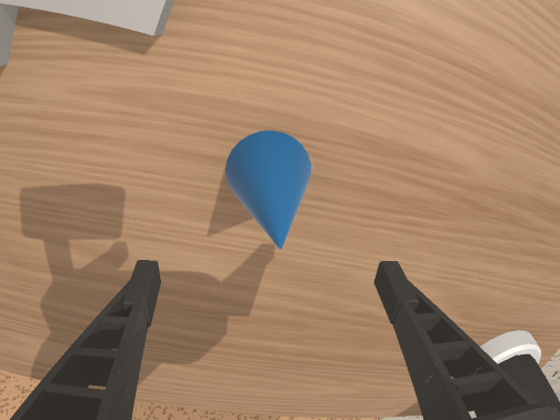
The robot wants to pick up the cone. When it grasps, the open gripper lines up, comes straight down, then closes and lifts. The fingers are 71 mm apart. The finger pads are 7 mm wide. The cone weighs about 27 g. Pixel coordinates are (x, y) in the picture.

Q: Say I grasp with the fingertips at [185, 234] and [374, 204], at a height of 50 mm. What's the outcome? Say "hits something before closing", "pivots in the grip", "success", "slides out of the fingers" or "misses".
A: success
